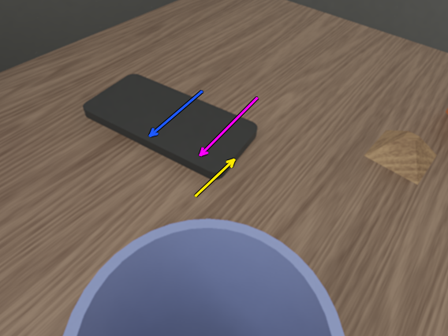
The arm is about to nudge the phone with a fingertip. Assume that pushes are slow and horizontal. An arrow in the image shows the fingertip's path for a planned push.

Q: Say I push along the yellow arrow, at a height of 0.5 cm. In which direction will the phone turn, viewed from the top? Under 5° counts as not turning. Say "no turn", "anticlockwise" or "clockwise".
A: anticlockwise
